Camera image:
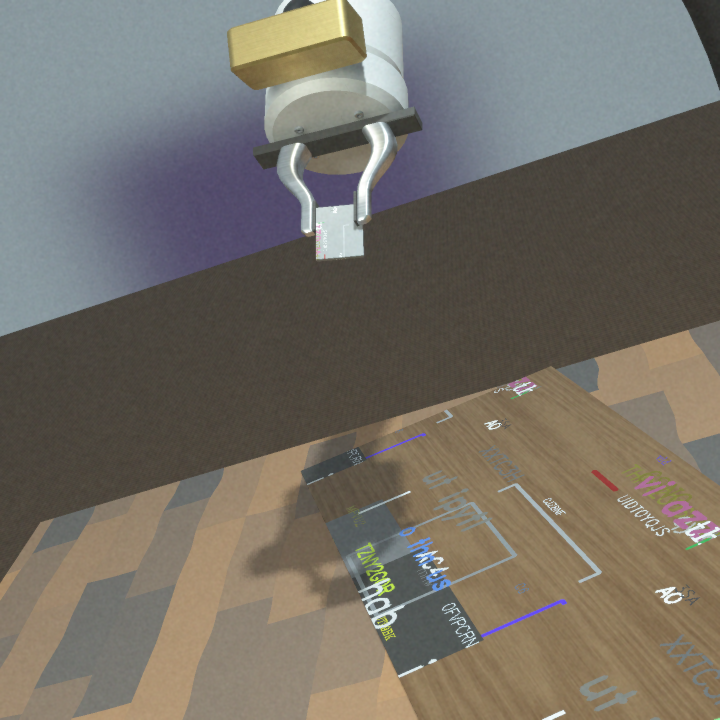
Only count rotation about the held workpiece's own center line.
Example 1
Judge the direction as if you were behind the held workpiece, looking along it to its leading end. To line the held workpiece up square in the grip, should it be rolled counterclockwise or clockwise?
clockwise
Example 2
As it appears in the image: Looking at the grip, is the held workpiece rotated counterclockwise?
no
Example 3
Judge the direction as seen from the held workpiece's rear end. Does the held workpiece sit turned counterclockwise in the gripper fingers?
yes
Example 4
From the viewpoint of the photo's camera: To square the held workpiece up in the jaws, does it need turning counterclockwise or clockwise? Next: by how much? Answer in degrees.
counterclockwise, 13°
